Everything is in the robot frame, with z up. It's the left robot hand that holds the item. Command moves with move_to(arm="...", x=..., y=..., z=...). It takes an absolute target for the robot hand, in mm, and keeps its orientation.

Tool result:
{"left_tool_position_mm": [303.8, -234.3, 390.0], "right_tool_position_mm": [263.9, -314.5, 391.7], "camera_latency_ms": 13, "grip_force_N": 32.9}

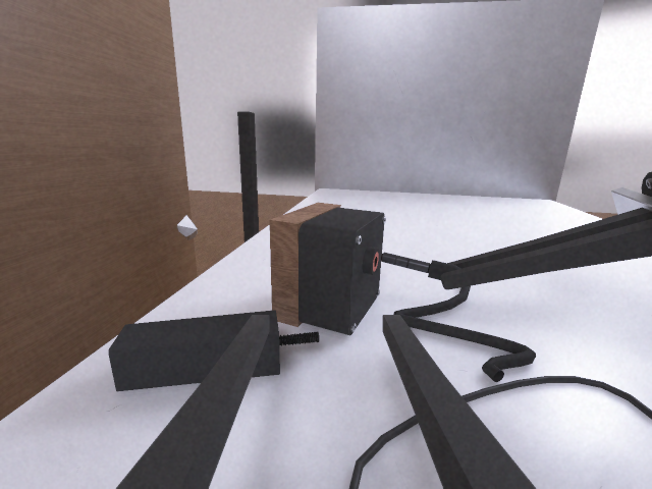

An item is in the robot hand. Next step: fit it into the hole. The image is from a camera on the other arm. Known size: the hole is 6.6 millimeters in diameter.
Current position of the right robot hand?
[263.9, -314.5, 391.7]
